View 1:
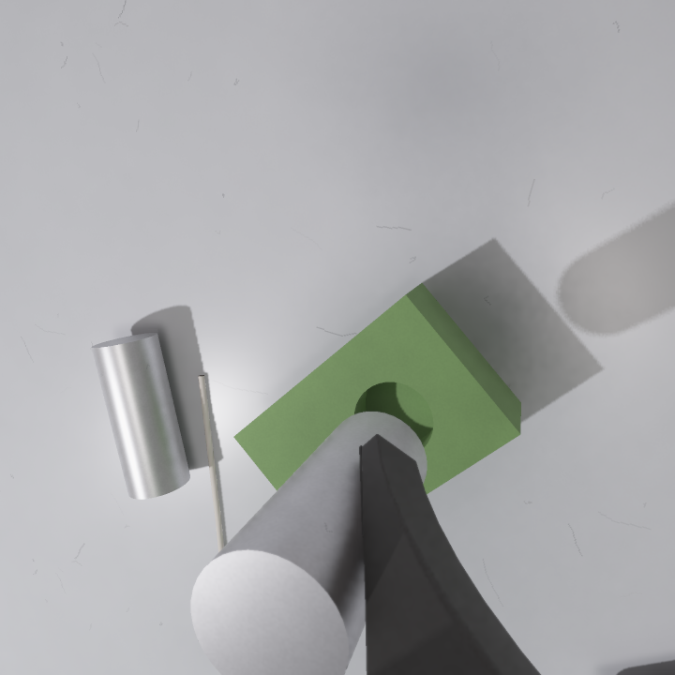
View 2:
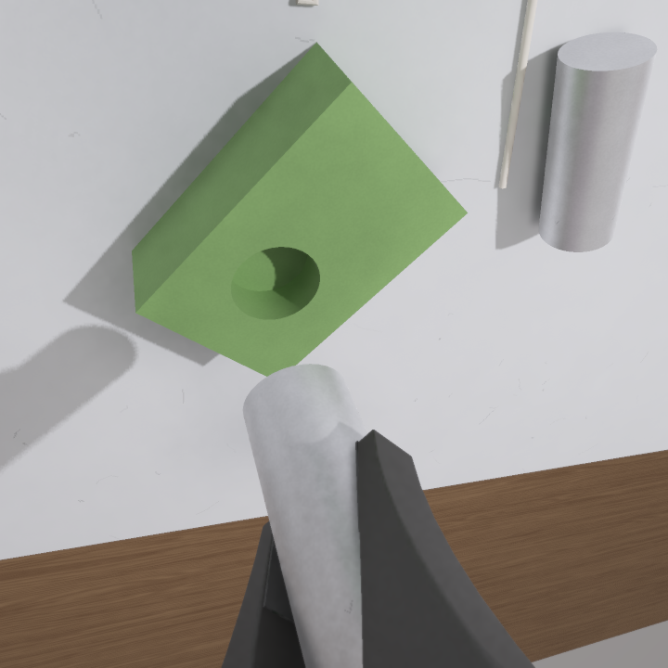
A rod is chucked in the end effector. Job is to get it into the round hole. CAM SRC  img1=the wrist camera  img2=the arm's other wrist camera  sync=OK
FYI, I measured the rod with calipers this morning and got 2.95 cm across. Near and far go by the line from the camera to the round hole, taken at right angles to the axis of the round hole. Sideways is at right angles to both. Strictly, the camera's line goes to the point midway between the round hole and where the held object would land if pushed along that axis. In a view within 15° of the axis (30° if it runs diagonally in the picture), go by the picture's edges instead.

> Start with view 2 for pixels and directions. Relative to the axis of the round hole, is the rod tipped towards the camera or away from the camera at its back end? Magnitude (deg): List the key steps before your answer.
If it were straight, the rod would be seen about 52° from end-on
It's seen about 53° from end-on
Its back end leans 53 - 52 = 1° away from the camera, so its tip points towards the camera
Answer: 1 deg away

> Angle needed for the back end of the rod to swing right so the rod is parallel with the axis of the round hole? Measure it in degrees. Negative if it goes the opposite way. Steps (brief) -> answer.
Tip at (295, 401)
50 mm back along its center line: (355, 577)
If it were straight, that would be at (351, 576)
The difference has a component of 3.0 px right
At about 4.68 px/mm, that's 3.0 / 4.68 = 0.6 mm
Its back end leans asin(0.6 / 50) = 1° that way, so its tip points left
Answer: -1

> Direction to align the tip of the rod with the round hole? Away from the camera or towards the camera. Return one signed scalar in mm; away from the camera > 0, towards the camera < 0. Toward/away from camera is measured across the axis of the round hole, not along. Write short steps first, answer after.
View 2: tip at (295, 401), round hole at (276, 285)
View 1: tip at (376, 460), round hole at (393, 420)
Let g be the gap along the axis, d the offset away from view 2's camera, and s the offset to the right in view 2
s ≈ -5.6 mm
In view 2 it looks 31.9 mm out along the axis: 0.64 g + 0.77 d + 0.02 s = 31.9
In view 1 it looks 12.2 mm out along the axis: 0.41 g - 0.73 d + 0.55 s = 12.2
Solving: g = 44.9 mm, d = 4.3 mm
Answer: -4.3
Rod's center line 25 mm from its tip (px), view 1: (350, 500)
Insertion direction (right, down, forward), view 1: [0.31, -0.21, 0.93]
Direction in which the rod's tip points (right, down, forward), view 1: [0.32, -0.19, 0.93]
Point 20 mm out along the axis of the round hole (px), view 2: (290, 325)
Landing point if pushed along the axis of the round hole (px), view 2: (263, 300)
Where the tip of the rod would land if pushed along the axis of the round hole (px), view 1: (406, 408)
